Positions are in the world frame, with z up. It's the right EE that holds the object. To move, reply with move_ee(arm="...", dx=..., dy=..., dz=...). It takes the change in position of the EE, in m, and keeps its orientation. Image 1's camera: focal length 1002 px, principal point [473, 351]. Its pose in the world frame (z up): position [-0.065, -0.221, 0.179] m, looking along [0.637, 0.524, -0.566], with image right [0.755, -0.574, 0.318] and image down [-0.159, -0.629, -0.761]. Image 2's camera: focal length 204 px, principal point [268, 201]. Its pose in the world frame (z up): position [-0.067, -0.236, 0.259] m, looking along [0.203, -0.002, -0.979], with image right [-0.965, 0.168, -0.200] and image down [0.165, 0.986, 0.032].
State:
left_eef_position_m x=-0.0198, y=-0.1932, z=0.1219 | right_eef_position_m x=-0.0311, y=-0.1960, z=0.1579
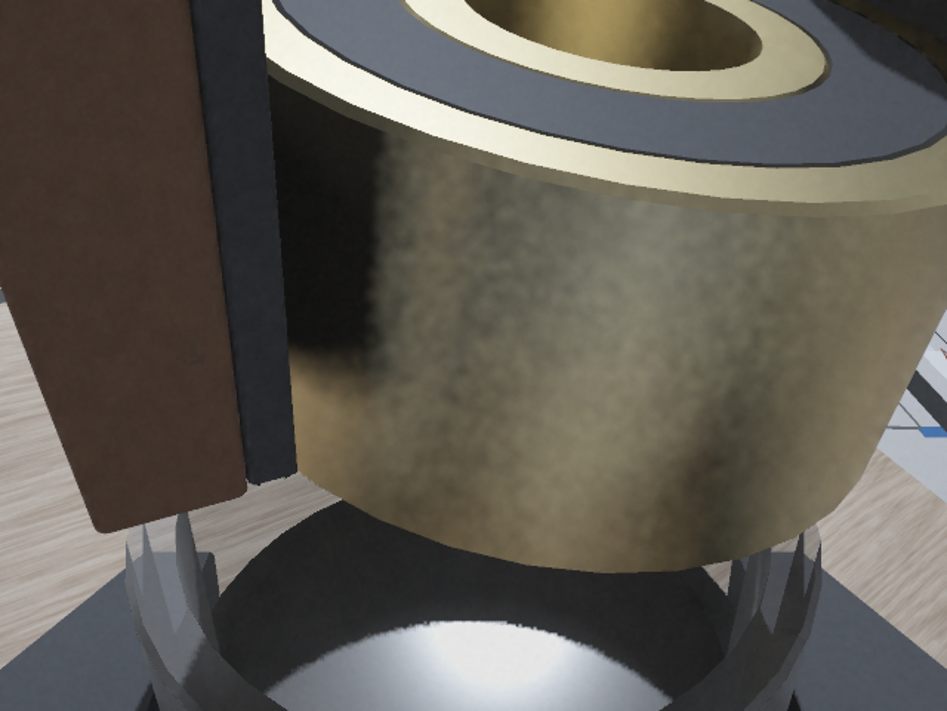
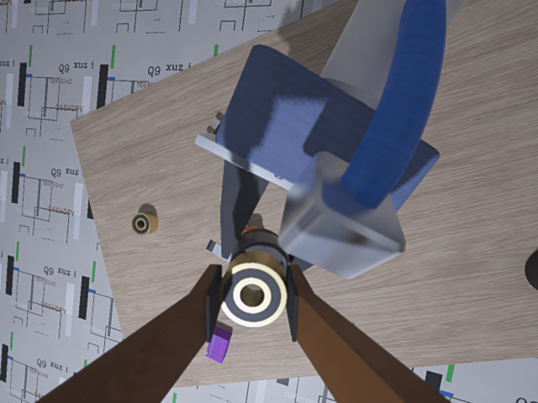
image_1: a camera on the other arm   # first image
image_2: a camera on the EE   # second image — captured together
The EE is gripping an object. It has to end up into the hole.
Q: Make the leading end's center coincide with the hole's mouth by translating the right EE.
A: move_ee(arm="right", dx=0.0008, dy=-0.0001, dz=-0.0126)

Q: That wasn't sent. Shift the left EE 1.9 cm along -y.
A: move_ee(arm="left", dx=0.0000, dy=-0.0190, dz=0.0000)
